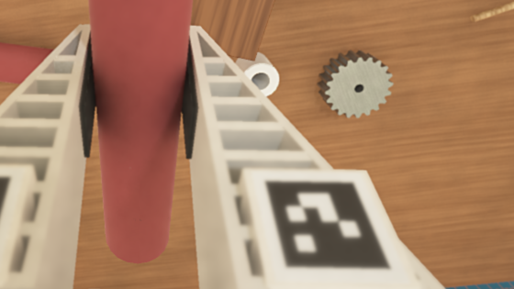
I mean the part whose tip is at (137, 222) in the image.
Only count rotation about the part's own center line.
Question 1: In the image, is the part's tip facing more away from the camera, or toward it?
Away
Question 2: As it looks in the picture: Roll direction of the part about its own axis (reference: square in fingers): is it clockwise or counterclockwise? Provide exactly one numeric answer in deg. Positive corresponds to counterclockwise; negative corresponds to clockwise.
+2
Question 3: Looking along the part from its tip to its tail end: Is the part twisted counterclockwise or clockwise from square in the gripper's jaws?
Clockwise
